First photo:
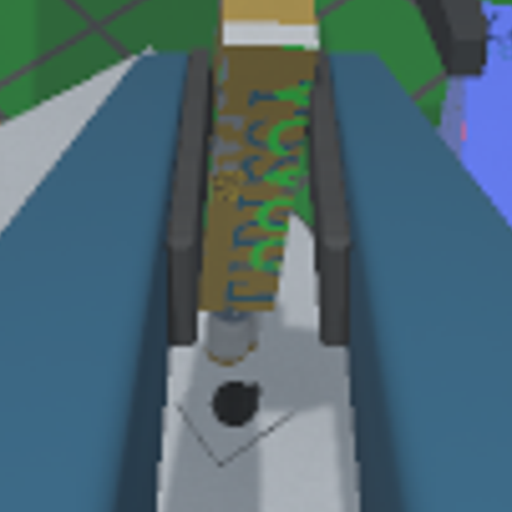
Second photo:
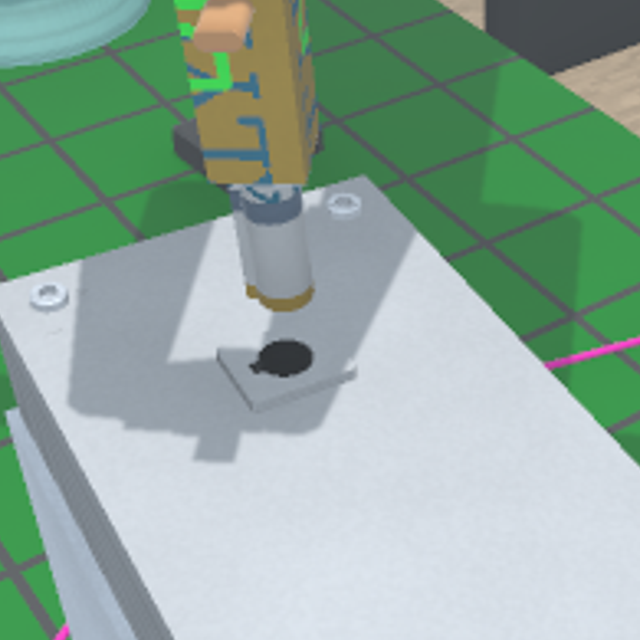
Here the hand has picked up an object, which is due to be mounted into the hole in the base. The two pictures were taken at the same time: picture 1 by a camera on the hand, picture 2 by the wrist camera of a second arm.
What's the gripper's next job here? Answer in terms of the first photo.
Swing the object's rear end 2° left, pivoting on its tip. Turn it 34° counterclockwise, as seen from its rear end. Move the object 1.3 mm right and 2.4 mm closer to the camera. Then slide it straight in.
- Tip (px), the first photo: (226, 345)
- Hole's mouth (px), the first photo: (234, 403)
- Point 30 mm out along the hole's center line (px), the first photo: (241, 275)
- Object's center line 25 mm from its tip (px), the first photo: (241, 226)
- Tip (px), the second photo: (286, 295)
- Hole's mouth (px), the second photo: (285, 358)
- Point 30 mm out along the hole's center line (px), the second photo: (260, 86)
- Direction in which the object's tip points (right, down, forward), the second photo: [0.04, 0.68, 0.73]
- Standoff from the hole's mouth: 9.9 mm
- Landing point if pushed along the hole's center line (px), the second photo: (293, 374)
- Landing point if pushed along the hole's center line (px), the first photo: (225, 384)

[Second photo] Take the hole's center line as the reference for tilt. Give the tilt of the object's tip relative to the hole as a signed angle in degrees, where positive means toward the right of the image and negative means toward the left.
+3°

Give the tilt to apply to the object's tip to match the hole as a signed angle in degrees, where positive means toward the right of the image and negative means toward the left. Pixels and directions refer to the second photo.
-3°
